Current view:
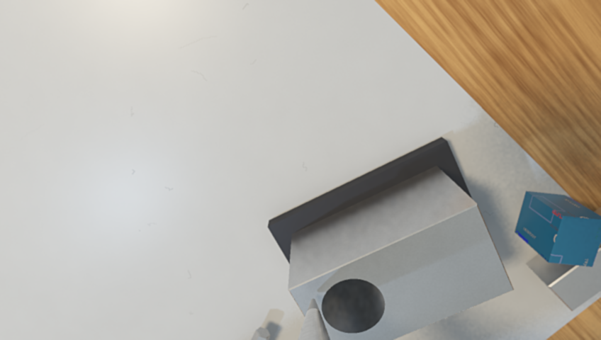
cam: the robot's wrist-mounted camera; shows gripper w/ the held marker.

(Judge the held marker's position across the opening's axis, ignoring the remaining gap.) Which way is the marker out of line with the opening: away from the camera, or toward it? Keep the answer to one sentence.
It is out of line toward the camera.
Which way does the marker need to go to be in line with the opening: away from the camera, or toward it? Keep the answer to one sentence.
It needs to go away from the camera.
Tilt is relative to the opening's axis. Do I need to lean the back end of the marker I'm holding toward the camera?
Yes.
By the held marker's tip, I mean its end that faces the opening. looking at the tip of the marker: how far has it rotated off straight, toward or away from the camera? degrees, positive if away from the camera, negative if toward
-4°
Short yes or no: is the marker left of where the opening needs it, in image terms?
Yes
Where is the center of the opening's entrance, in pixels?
x=353, y=306
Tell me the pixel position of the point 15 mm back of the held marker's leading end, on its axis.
x=313, y=328
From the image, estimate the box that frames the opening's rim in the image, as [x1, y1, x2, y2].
[321, 278, 385, 333]
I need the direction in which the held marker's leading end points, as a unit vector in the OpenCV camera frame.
[0.01, -0.36, 0.93]
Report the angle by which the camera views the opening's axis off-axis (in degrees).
35 degrees
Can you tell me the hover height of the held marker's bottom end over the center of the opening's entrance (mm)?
4 mm
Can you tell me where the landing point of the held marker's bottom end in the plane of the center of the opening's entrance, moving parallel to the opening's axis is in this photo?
x=313, y=293
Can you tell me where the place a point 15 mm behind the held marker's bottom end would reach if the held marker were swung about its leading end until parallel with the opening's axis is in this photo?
x=314, y=326
